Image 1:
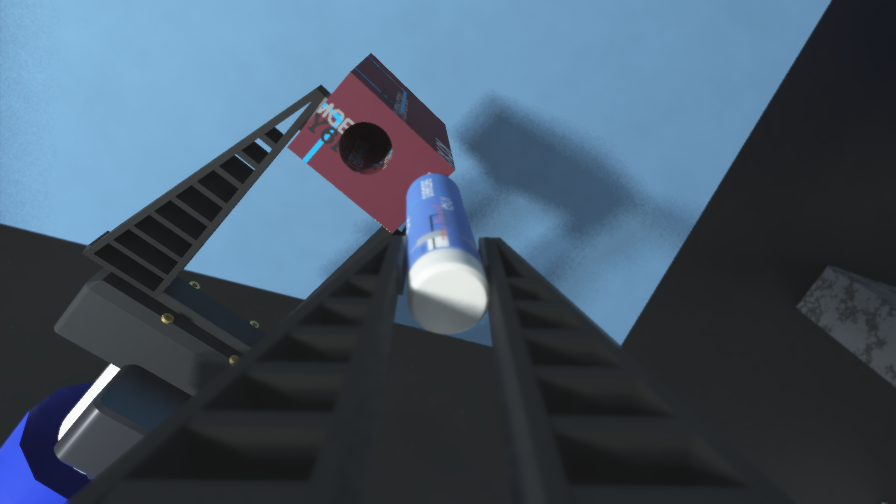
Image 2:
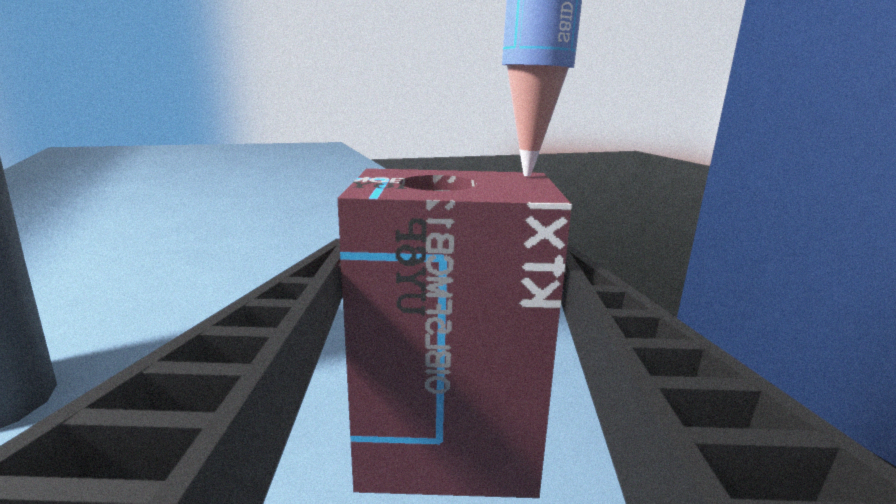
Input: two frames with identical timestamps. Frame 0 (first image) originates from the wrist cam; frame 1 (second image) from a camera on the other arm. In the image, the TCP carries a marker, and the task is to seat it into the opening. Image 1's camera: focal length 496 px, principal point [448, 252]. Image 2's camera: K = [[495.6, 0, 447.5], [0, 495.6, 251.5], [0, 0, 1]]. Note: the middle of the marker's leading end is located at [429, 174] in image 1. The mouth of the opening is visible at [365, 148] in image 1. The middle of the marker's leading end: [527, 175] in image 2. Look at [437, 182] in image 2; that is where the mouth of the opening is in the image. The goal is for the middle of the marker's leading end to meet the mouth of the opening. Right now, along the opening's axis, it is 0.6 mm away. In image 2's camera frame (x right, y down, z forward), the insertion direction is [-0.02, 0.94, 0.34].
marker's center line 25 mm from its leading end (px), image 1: [433, 198]
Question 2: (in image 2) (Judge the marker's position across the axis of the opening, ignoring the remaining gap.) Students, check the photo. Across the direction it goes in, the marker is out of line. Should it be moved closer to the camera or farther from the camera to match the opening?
Closer
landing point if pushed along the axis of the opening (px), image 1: [429, 174]
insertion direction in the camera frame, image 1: [-0.05, -0.44, 0.90]
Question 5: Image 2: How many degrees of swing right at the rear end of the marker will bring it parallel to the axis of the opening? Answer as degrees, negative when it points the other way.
-1
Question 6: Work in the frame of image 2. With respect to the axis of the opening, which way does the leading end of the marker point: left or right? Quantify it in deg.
left, 1°
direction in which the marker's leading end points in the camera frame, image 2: [-0.04, 0.95, 0.32]
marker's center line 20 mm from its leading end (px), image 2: [535, 94]
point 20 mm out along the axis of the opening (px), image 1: [359, 164]
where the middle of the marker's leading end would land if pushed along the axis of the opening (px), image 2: [527, 177]
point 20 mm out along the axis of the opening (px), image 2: [439, 95]
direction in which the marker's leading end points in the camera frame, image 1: [-0.08, -0.44, 0.89]
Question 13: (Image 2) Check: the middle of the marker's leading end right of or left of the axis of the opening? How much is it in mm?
right, 22.2 mm
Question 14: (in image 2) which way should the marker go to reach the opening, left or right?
left
